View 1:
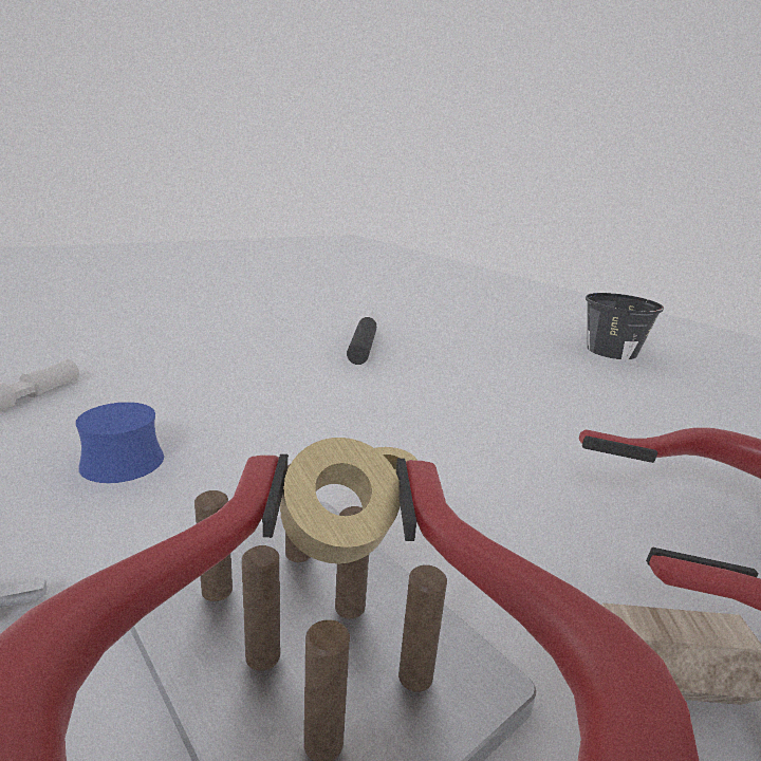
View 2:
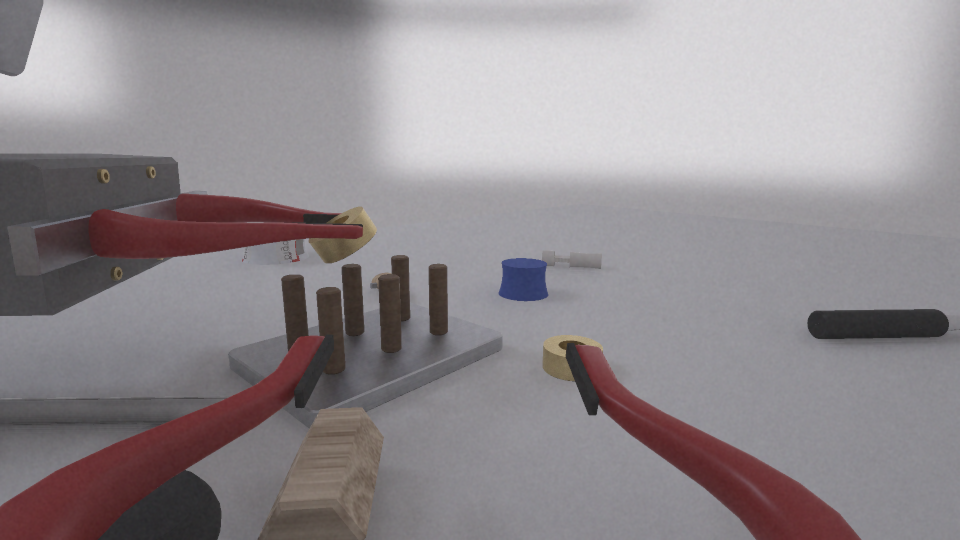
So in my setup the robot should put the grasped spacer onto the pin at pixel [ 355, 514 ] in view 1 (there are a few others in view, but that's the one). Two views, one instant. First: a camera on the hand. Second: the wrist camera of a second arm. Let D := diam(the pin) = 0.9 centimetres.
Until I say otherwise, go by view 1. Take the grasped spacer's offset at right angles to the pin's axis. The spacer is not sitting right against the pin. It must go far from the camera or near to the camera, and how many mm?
Far from the camera, by 15.5 mm.

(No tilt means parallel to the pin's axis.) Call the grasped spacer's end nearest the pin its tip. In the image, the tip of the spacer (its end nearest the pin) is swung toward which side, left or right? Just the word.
left

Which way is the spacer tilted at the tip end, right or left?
Left

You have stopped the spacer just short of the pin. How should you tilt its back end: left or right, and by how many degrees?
Left, 8.9°

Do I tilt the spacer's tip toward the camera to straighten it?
Yes.

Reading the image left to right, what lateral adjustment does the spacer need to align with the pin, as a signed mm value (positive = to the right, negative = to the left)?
+5.0 mm
